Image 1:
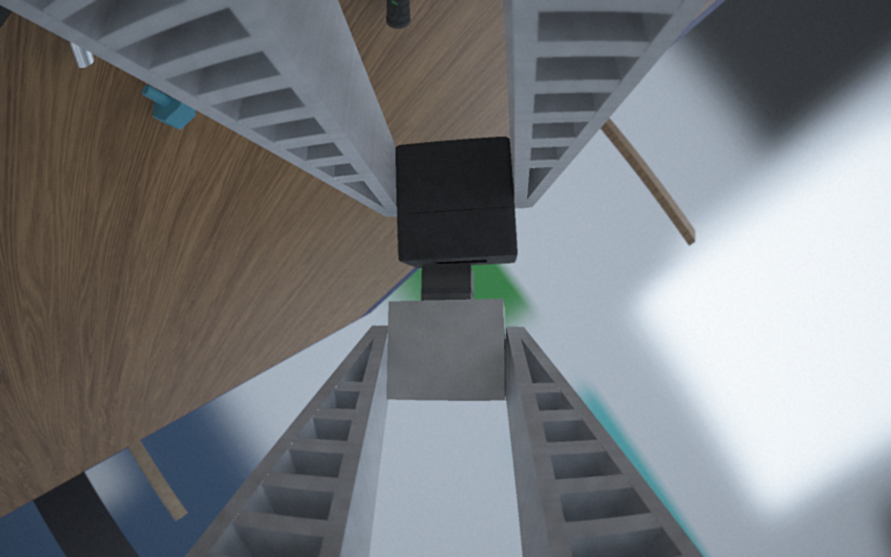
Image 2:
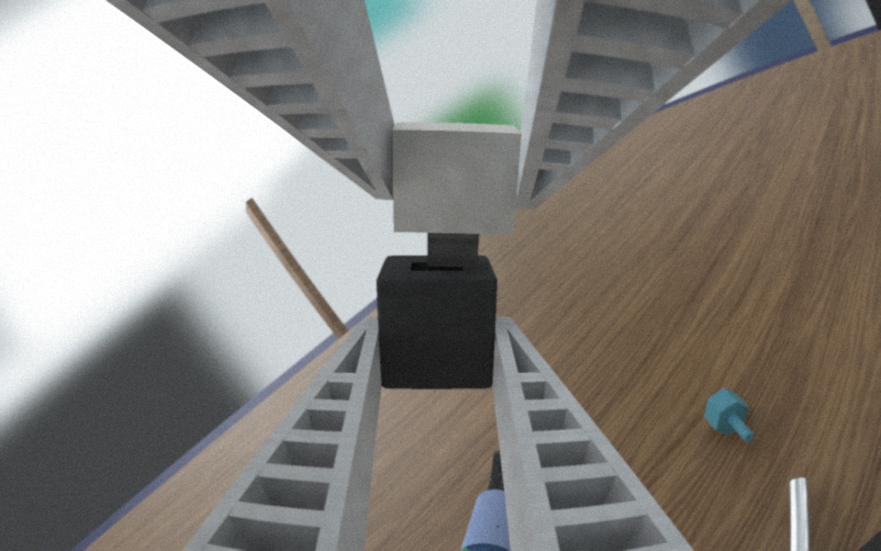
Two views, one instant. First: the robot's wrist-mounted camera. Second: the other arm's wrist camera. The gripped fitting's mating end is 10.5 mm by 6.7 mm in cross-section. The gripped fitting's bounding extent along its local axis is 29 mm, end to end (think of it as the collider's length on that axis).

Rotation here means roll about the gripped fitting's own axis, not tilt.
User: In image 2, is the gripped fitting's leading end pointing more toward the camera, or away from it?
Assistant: Away

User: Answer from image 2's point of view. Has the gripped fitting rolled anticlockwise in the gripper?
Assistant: Yes

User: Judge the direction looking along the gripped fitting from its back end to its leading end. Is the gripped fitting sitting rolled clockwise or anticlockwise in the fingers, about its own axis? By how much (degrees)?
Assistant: 8° anticlockwise

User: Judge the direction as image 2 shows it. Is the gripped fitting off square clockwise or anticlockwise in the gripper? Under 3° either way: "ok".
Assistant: Anticlockwise
